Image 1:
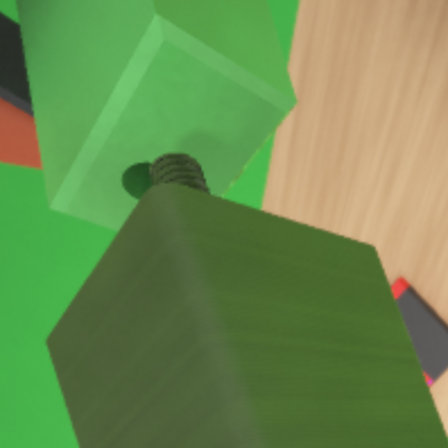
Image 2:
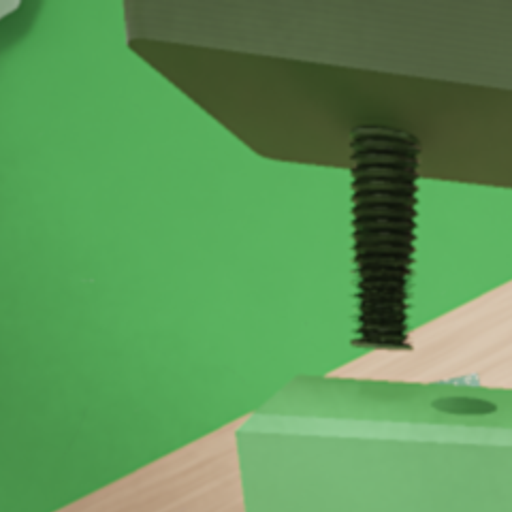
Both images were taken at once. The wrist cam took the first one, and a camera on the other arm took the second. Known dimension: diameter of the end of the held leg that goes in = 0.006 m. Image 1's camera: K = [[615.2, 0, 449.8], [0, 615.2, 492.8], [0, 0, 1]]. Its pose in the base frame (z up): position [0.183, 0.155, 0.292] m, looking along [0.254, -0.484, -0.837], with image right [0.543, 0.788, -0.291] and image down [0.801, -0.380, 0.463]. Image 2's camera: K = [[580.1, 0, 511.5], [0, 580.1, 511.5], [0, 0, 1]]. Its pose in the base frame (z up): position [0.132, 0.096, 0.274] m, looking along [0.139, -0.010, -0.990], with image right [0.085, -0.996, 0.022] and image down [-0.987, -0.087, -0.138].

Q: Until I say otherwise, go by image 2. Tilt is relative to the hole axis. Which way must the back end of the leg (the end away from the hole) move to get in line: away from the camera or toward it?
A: Toward it
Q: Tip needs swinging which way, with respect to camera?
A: Away from the camera.
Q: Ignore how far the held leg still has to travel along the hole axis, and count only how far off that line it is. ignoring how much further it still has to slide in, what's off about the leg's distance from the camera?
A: it's too close
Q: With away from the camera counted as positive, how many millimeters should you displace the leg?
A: 1.1 mm
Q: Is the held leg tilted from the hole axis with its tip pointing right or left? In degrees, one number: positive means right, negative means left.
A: -1
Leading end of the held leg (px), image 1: [175, 169]
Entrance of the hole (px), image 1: [150, 183]
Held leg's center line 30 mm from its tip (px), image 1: [255, 398]
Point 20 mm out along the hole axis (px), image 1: [178, 314]
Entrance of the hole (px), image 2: [464, 405]
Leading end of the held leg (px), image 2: [382, 348]
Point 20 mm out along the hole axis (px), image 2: [475, 175]
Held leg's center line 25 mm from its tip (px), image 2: [388, 20]
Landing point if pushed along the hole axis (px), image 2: [383, 404]
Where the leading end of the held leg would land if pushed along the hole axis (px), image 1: [167, 134]
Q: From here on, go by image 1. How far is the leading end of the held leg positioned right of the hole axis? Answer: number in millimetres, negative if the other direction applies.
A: +3.1
